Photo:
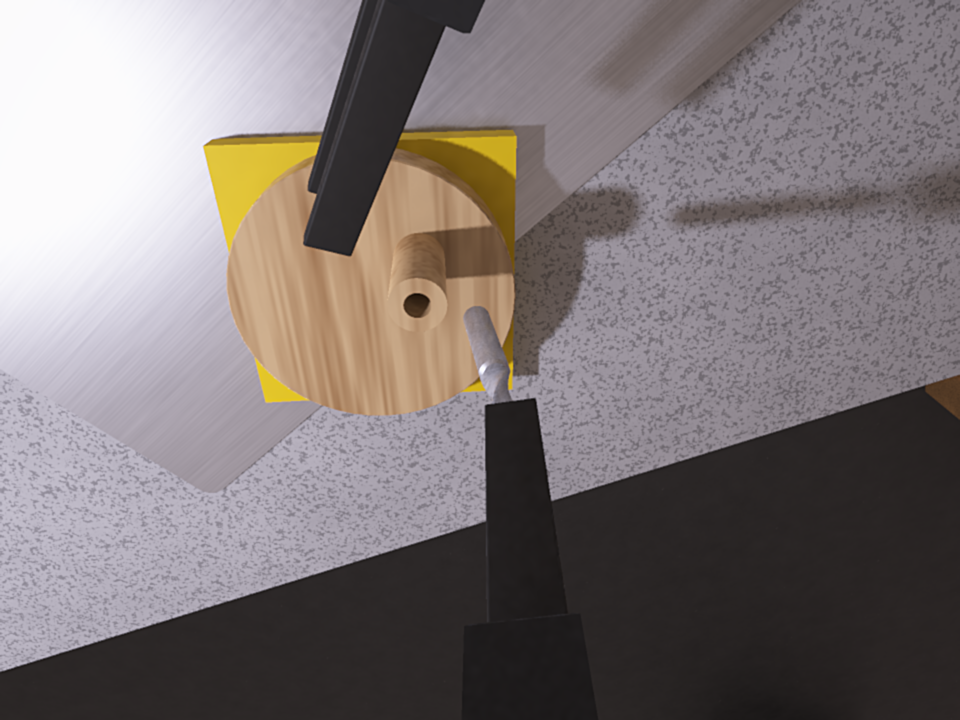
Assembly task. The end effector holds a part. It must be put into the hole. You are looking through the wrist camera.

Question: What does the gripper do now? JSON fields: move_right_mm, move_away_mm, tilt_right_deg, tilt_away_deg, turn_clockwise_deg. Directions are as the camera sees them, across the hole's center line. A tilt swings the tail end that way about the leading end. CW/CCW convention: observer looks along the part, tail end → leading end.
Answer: {"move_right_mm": -20.3, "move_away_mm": -3.0, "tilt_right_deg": -5, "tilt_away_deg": 2, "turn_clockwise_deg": 0}
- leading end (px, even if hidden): (475, 316)
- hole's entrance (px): (417, 305)
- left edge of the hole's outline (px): (403, 306)
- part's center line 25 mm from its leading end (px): (487, 351)
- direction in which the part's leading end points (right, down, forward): [-0.15, -0.50, 0.85]
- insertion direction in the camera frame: [-0.07, -0.53, 0.85]

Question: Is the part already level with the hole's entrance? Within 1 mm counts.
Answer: no
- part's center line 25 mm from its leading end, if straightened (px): (481, 353)
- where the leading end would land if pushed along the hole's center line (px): (475, 310)
